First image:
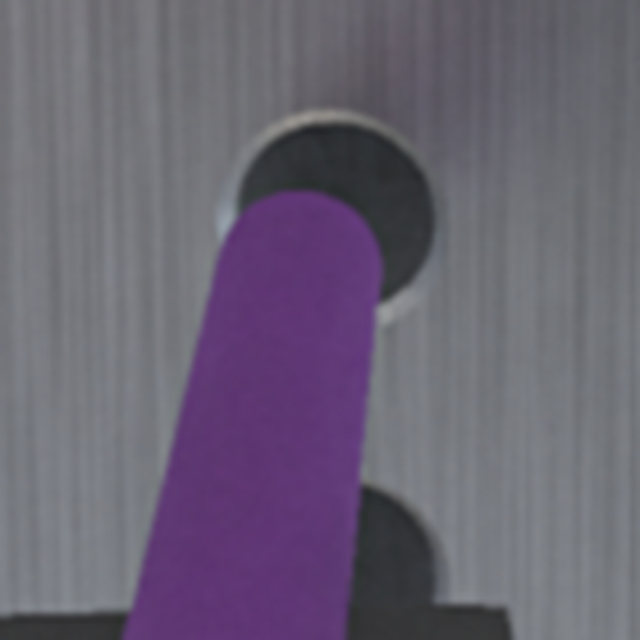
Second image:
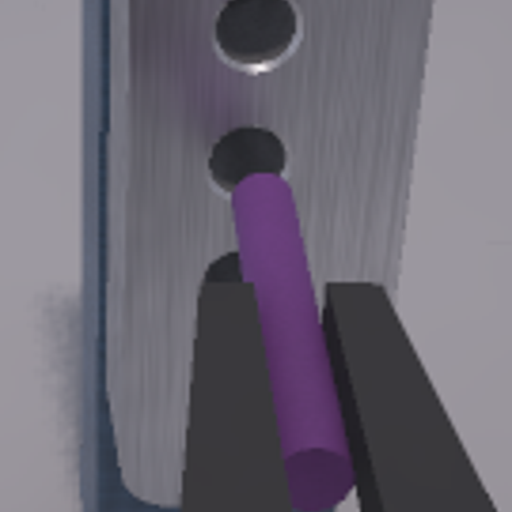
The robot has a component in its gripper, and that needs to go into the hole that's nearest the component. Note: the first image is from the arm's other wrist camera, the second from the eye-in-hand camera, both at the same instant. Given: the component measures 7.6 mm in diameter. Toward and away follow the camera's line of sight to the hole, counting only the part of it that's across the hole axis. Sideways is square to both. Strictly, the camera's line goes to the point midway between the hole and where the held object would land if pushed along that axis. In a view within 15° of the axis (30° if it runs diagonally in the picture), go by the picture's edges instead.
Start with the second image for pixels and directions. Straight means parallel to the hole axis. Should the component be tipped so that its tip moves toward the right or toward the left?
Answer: Its tip should move toward the left.
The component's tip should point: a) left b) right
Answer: a
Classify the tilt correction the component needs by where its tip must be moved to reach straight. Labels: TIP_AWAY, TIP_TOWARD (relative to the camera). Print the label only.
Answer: TIP_TOWARD
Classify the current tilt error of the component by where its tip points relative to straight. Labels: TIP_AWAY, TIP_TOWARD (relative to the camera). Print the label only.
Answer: TIP_AWAY
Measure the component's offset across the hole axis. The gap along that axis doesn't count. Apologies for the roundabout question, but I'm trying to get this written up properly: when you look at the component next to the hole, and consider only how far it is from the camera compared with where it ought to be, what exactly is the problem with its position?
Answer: It's too far from the camera
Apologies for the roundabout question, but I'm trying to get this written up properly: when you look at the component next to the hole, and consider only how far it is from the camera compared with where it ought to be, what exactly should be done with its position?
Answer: Move it closer to the camera
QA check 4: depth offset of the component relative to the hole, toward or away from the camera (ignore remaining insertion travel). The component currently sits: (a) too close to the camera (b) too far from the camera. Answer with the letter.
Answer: b
